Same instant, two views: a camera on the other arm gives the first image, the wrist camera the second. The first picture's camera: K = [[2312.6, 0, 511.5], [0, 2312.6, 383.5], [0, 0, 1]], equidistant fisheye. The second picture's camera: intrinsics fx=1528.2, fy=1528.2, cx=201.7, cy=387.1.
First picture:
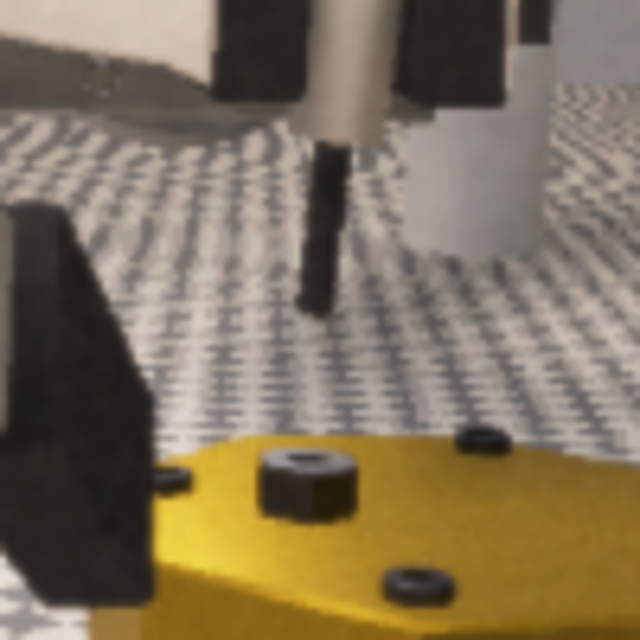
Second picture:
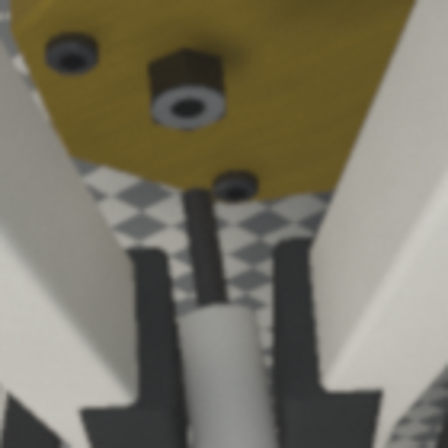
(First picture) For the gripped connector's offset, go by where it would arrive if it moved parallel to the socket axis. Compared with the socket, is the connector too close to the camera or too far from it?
Too far
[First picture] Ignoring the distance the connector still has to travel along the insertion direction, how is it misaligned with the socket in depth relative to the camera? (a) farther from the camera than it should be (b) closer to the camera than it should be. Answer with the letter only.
a
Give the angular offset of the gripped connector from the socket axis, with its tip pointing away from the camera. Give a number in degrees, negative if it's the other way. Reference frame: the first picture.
0
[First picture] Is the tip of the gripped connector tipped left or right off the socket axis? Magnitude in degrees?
left, 3 degrees
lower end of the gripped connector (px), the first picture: (313, 316)
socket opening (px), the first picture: (308, 459)
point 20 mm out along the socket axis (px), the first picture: (321, 263)
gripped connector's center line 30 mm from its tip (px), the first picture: (350, 19)
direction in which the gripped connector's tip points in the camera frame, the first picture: [-0.13, 0.97, 0.19]
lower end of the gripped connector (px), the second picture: (196, 192)
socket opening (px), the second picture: (188, 108)
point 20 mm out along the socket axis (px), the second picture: (201, 245)
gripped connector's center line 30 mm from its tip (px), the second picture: (230, 417)
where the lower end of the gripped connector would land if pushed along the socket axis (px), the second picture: (187, 95)
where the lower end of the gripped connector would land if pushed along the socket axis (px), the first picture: (304, 452)
